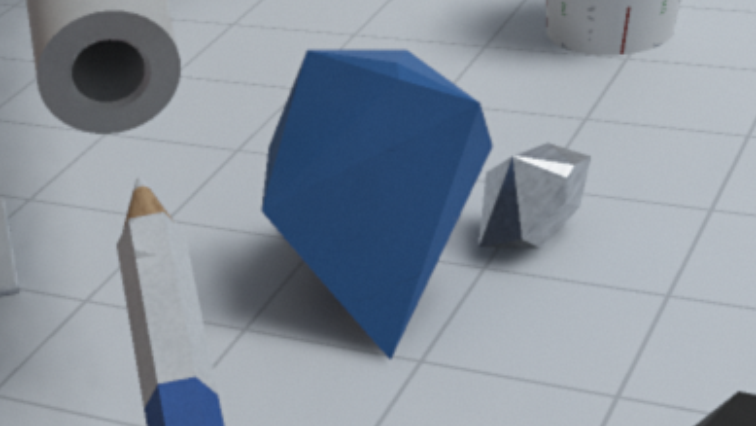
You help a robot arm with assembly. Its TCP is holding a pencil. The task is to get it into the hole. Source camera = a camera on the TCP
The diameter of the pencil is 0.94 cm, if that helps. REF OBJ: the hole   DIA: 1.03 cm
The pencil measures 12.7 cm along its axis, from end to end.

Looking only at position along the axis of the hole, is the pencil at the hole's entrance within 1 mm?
No
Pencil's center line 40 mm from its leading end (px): (178, 388)
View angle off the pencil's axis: 40°
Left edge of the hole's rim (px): (72, 81)
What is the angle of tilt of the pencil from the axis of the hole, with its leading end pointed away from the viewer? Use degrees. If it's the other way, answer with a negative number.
0
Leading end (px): (139, 179)
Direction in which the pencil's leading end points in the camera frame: [-0.13, -0.80, 0.59]
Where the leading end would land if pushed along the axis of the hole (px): (131, 135)
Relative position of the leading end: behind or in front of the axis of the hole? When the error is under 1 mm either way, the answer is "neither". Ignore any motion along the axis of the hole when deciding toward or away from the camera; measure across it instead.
Behind
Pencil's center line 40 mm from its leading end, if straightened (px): (178, 388)
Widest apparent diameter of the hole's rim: 74 px
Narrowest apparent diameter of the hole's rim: 62 px
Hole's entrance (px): (109, 74)
